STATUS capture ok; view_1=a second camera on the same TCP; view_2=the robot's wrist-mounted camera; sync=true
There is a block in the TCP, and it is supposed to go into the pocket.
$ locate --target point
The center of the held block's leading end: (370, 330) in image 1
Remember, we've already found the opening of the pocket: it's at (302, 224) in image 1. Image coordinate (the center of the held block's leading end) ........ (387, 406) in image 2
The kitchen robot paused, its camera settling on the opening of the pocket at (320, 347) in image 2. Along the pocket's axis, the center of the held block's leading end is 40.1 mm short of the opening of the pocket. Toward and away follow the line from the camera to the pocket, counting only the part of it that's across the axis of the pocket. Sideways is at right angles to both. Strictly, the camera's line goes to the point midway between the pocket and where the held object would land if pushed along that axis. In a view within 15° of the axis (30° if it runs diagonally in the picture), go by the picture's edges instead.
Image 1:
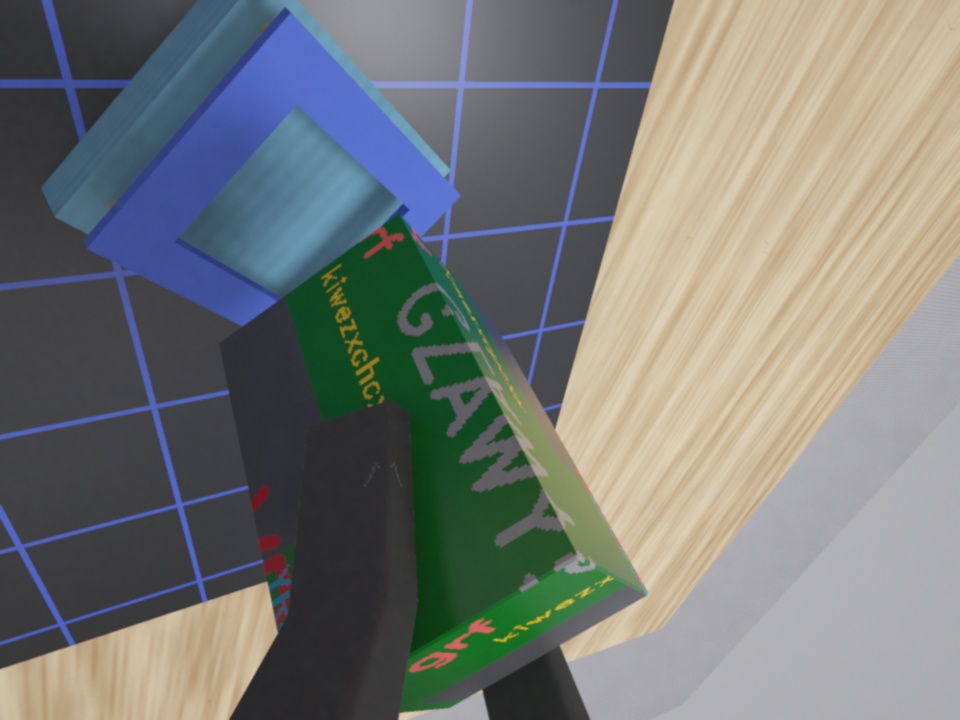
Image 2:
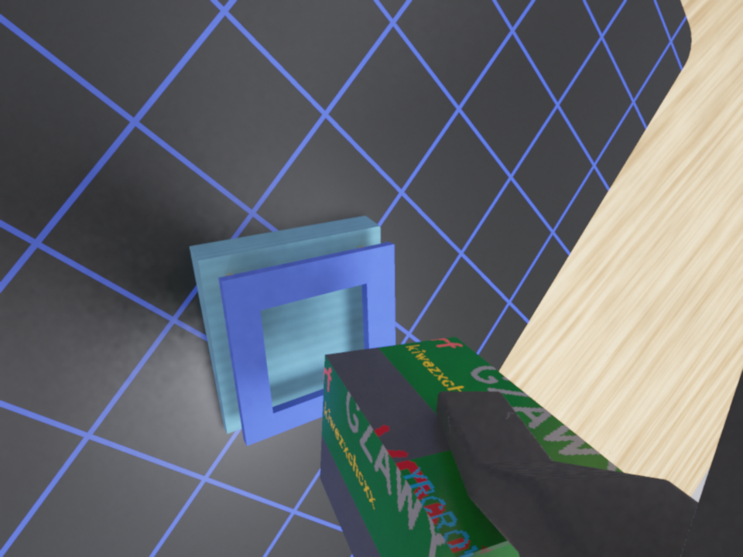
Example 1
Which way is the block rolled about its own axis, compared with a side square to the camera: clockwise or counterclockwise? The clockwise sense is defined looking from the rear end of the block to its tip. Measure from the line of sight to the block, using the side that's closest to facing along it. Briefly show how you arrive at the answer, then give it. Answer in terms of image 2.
Across its tip, its midline runs from (321, 418) to (447, 394)
Square to the camera, that would run from (332, 450) to (441, 363)
So it's rolled about 35° clockwise
So: Clockwise
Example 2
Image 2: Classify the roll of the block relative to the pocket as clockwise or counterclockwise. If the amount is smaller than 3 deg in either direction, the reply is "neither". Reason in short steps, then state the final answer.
Across its tip, its midline runs from (321, 418) to (447, 394)
Matched to the pocket, that would run from (321, 424) to (447, 389)
So it's rolled about 6° clockwise
So: Clockwise
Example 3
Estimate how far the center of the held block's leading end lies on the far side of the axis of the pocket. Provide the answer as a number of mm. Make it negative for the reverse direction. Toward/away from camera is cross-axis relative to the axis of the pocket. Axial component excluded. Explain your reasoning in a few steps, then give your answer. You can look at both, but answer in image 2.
Image 2: tip at (387, 406), pocket at (320, 347)
Image 1: tip at (370, 330), pocket at (302, 224)
Let g be the gap along the axis, d the offset away from image 2's camera, and s the offset downward in image 2
s ≈ -0.8 mm
In image 2 it looks 23.5 mm out along the axis: 0.6 g + 0.8 d = 23.5
In image 1 it looks -0.2 mm across the axis (right is positive): 0.81 d - 0.58 s = -0.2
Solving: g = 40.3 mm, d = -0.8 mm
So: -0.8
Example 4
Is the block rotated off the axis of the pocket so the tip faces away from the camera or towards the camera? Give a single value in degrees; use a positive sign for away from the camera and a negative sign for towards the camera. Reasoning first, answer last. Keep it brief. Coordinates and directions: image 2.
If it were straight, the block would be seen about 47° from end-on
It's seen about 43° from end-on
Its rear end leans 47 - 43 = 4° towards the camera, so its tip points away from the camera
So: 4
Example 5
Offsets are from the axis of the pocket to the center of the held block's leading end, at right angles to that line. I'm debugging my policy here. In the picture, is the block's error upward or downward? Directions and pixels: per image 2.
Upward
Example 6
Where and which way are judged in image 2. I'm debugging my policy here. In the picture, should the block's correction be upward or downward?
Downward
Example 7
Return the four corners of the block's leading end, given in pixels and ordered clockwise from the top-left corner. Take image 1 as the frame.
(218, 341), (398, 211), (493, 320), (350, 417)
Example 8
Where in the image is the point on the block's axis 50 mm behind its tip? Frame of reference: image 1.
(474, 588)
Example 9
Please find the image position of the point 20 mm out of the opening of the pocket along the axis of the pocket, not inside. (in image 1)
(334, 273)
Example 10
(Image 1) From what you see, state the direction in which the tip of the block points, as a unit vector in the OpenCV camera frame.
[-0.38, -0.73, 0.57]
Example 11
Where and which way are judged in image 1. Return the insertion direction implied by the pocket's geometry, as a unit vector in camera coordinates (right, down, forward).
[-0.50, -0.63, 0.60]
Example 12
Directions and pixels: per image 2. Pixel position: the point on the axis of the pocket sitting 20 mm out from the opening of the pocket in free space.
(350, 375)
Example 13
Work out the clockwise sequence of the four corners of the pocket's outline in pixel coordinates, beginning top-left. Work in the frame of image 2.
(260, 310), (366, 283), (370, 378), (273, 413)
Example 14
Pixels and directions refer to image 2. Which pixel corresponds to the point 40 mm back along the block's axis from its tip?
(474, 523)
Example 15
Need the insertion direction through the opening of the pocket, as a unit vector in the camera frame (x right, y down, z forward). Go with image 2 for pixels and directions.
[-0.52, -0.30, 0.80]
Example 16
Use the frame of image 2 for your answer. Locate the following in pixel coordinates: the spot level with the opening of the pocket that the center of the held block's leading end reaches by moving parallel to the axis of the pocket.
(320, 344)
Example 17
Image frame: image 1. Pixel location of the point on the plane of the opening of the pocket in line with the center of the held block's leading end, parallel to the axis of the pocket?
(299, 221)
